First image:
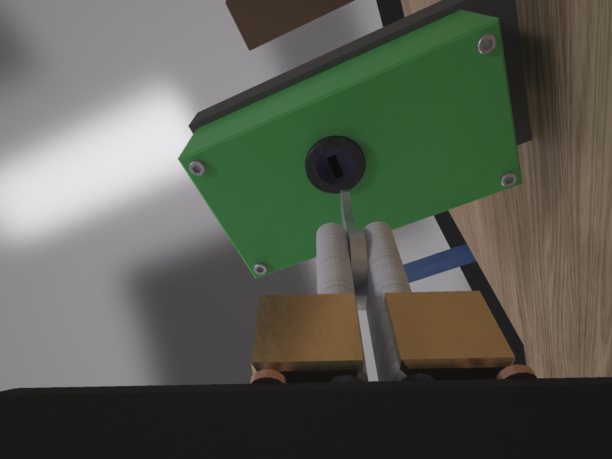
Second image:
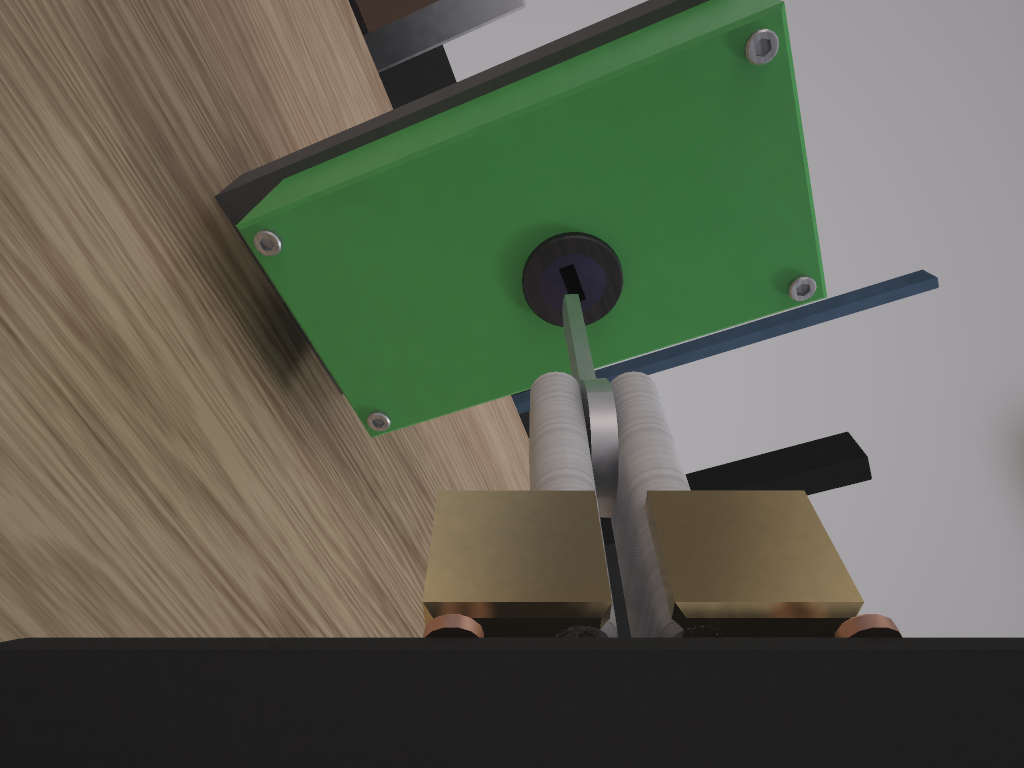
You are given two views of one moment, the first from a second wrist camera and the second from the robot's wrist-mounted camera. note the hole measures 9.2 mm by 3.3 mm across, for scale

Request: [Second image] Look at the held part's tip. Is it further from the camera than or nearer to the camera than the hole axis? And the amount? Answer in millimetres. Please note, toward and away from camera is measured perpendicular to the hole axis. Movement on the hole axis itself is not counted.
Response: 3 mm nearer
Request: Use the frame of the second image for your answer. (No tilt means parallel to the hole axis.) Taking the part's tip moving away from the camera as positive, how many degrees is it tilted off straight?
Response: -2°
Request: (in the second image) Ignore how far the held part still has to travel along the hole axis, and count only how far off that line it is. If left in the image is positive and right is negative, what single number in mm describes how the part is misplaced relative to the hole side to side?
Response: +1 mm
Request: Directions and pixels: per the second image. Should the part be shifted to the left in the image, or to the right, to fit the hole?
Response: It should be shifted to the right.
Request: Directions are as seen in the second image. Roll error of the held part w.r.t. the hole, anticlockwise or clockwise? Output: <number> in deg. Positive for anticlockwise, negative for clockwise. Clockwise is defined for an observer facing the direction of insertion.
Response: -21
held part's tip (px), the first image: [344, 193]
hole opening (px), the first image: [335, 167]
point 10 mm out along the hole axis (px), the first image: [338, 178]
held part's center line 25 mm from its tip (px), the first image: [349, 231]
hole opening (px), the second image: [572, 284]
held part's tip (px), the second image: [569, 306]
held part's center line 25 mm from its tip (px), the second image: [582, 378]
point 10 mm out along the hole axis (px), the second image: [575, 304]
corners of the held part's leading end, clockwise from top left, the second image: [562, 300], [576, 300], [575, 311], [562, 311]
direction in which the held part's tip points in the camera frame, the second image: [-0.02, -0.58, 0.81]
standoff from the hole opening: 16 mm
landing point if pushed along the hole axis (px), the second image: [565, 272]
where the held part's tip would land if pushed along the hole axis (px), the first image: [339, 173]
